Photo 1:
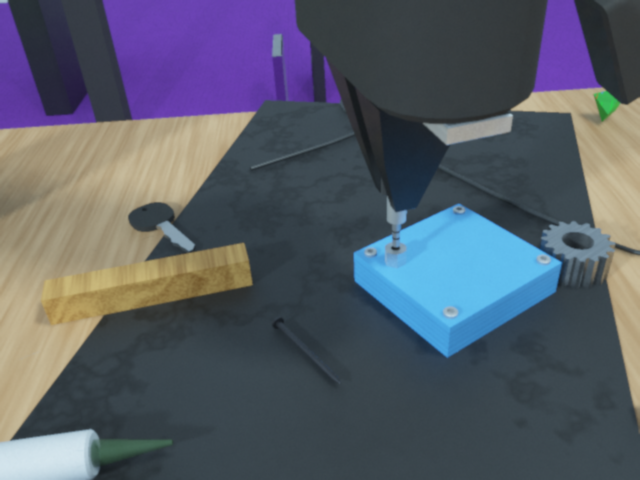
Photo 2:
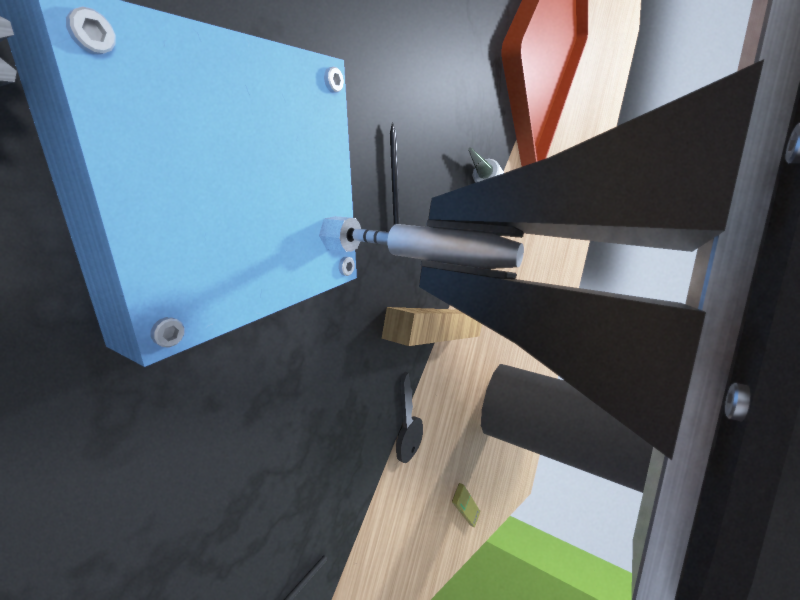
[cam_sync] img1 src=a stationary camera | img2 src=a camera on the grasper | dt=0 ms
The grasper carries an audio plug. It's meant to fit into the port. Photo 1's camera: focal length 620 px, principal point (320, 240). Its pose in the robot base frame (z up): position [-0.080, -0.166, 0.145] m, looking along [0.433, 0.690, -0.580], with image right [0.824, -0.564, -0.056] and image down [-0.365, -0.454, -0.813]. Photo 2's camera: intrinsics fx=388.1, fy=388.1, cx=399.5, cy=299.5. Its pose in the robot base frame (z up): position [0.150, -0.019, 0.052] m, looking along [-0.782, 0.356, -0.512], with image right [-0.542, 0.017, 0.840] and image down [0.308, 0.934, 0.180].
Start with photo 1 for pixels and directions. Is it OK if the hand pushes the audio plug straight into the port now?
Yes. It's lined up and straight, so slide it straight in.
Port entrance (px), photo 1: (395, 248)
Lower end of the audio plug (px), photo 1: (395, 245)
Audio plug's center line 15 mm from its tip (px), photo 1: (396, 217)
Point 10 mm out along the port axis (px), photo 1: (395, 229)
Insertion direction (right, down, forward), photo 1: [0.06, 0.81, 0.58]
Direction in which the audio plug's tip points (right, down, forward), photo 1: [0.06, 0.82, 0.57]
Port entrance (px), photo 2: (351, 234)
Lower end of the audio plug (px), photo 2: (355, 234)
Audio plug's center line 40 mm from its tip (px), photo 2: (490, 251)
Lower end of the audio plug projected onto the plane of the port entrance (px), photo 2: (351, 233)
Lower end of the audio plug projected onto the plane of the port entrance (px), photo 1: (395, 248)
